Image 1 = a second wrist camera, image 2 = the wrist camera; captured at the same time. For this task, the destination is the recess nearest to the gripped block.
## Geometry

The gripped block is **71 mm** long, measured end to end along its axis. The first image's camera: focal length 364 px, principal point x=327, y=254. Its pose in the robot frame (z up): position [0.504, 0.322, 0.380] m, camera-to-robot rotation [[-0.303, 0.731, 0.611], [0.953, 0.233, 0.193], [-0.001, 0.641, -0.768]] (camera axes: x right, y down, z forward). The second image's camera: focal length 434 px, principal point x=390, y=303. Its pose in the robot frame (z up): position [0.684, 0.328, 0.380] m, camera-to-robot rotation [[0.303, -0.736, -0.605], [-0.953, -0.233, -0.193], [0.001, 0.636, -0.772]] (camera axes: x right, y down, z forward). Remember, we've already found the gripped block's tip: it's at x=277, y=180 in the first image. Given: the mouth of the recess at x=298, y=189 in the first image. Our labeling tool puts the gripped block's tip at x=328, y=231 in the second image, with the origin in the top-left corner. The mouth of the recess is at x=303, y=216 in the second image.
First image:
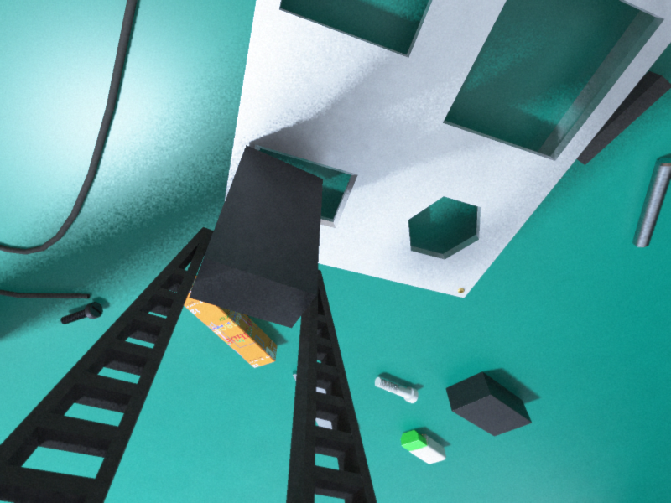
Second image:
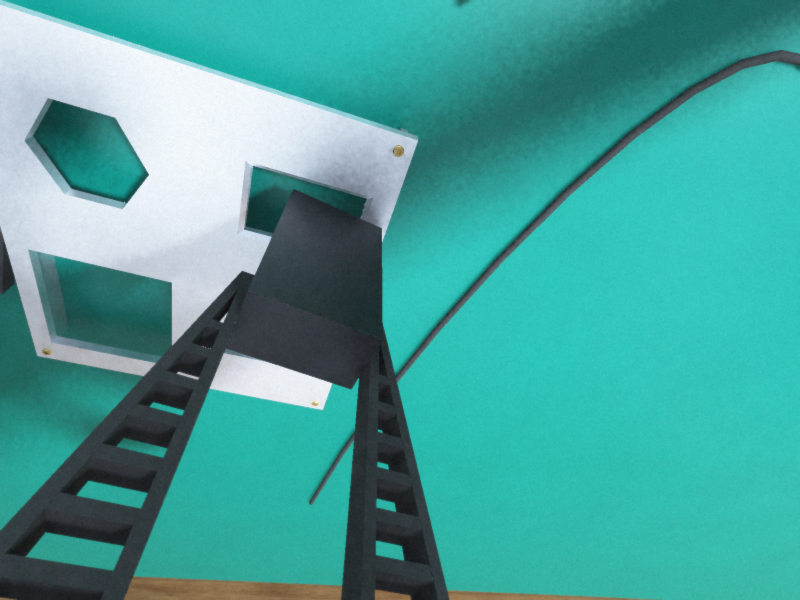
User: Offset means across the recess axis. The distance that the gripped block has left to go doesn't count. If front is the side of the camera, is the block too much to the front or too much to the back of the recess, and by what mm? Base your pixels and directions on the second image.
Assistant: Too much to the back, 2.3 mm.

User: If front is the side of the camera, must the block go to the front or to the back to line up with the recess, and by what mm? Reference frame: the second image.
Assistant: To the front, 2.3 mm.

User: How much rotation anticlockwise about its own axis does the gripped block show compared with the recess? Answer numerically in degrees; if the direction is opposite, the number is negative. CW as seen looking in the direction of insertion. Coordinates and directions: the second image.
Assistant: -9.0

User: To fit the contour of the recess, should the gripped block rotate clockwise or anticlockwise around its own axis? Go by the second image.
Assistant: anticlockwise

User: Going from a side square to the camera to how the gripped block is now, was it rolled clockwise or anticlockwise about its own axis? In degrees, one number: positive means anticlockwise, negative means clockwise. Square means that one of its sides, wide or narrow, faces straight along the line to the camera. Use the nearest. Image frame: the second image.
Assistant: -10.9

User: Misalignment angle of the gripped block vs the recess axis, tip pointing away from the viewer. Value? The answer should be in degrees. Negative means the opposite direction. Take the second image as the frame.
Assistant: 4.4

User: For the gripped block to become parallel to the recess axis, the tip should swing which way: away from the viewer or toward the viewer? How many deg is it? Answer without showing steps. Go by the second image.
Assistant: toward, 4.4°

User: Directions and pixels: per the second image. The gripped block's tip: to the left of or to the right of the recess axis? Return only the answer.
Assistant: right

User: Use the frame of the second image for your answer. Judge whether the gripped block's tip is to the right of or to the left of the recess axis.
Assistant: right
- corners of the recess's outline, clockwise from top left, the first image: x=258, y=149, x=352, y=177, x=333, y=224, x=247, y=202
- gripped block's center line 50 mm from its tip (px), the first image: x=261, y=253
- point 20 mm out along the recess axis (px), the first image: x=296, y=212
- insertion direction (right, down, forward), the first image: [0.00, -0.64, 0.77]
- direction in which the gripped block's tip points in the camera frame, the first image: [0.02, -0.70, 0.72]
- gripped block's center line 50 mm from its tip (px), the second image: x=313, y=301
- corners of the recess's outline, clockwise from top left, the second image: x=250, y=167, x=366, y=201, x=348, y=259, x=242, y=232
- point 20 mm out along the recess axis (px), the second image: x=294, y=243
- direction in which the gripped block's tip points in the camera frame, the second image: [-0.02, -0.58, 0.82]
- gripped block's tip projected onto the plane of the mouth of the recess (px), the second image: x=329, y=229
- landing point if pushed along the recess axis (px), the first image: x=277, y=179
